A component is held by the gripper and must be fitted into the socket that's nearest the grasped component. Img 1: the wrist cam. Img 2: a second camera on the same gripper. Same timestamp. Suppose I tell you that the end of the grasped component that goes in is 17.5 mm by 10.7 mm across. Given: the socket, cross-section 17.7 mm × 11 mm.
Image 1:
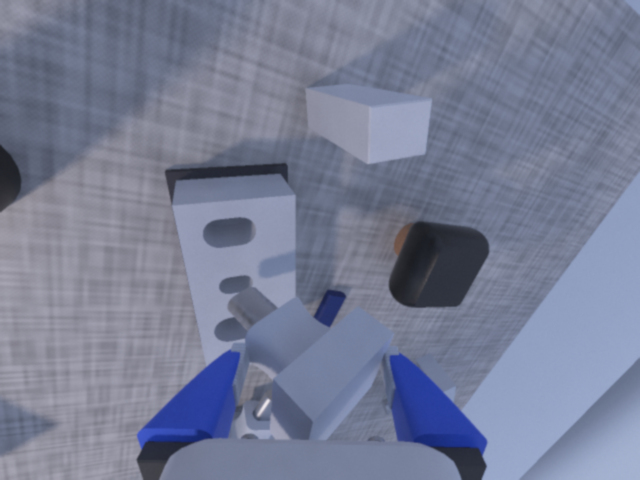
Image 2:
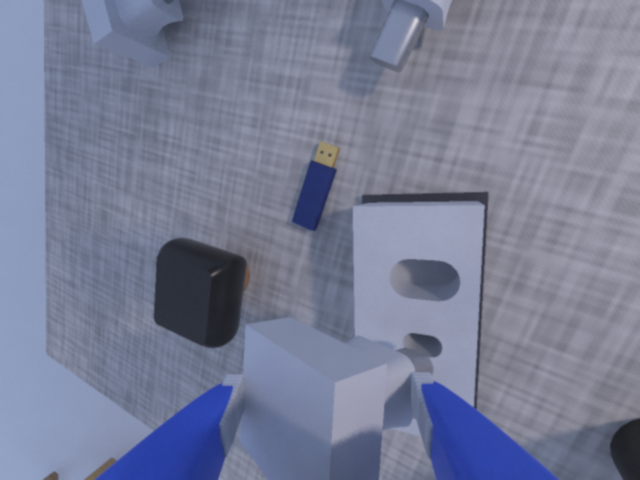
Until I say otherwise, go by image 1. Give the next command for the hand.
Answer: Swing the component's tail end 28° left and 11° towards the camera, pivoting on its tip. Move the component 1 mm left and 1 mm away from the camera. Then guide it straight in.
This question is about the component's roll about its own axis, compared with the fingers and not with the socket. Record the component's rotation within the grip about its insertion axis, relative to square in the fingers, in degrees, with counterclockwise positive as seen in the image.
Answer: -8°
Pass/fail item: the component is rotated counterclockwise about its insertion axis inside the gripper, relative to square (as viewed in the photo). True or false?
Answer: False
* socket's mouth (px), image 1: [236, 284]
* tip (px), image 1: [241, 298]
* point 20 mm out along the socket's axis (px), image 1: [240, 309]
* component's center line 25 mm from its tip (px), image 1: [275, 330]
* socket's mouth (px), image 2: [422, 345]
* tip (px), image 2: [415, 363]
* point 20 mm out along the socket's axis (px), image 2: [417, 368]
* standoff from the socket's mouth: 14 mm
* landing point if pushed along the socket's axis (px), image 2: [418, 347]
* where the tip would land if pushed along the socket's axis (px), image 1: [238, 282]
